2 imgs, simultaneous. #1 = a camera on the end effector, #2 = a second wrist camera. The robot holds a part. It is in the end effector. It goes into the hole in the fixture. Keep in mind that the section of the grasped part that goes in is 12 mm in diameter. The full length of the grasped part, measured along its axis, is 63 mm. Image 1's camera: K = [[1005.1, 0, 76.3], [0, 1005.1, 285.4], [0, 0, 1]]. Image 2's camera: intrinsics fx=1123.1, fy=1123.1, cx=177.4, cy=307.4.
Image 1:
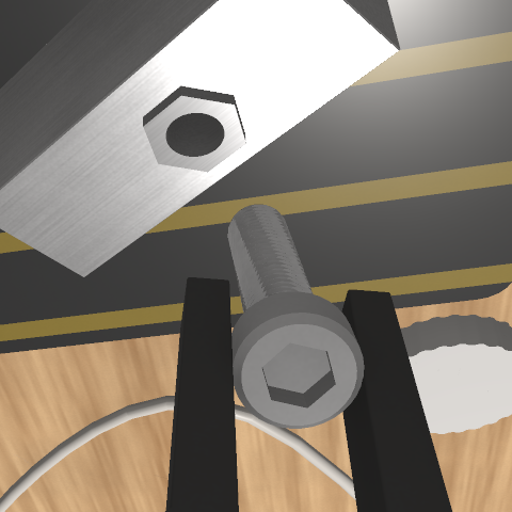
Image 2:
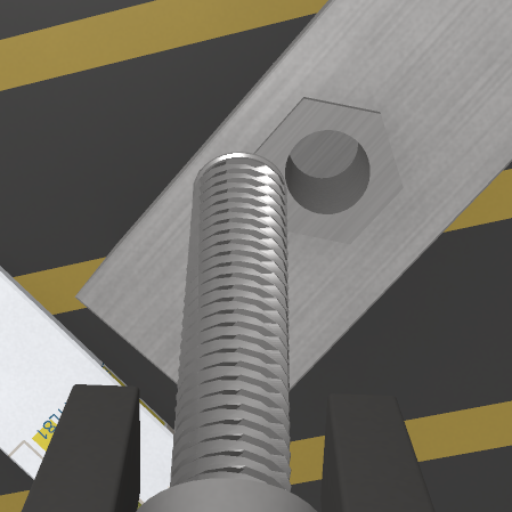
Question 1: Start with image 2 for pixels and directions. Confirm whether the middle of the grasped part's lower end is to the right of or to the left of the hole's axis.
left
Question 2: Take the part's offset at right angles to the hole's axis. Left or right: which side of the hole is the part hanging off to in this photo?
left
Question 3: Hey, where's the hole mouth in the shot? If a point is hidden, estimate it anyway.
(327, 172)
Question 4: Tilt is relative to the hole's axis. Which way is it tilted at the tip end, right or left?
left
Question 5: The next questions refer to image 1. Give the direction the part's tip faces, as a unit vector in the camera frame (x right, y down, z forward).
[0.07, -0.38, 0.92]
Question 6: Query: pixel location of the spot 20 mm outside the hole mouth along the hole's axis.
(198, 202)
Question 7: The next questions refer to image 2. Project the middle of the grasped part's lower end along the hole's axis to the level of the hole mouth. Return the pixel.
(249, 161)
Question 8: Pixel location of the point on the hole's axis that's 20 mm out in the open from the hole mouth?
(330, 193)
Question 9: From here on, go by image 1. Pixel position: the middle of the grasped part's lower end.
(257, 231)
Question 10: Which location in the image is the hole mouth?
(195, 135)
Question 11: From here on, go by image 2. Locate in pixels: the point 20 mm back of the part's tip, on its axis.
(236, 293)
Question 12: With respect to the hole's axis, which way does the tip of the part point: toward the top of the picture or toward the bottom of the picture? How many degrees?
28.2 deg up
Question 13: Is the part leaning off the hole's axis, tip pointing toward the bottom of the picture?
no
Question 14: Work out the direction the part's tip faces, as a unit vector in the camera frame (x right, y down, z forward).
[0.06, -0.68, 0.73]
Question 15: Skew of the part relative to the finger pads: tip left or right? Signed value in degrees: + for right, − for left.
0.0
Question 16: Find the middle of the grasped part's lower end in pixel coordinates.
(240, 187)
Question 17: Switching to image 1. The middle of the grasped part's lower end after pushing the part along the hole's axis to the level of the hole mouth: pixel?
(248, 142)
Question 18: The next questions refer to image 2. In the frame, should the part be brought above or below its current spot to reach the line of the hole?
Below
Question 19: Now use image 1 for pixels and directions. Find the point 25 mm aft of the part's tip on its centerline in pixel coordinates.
(270, 277)
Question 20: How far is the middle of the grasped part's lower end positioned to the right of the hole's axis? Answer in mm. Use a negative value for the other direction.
11
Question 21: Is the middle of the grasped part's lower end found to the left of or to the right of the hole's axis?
right
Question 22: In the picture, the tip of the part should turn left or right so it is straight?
right
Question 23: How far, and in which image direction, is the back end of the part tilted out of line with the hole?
2.4° to the right
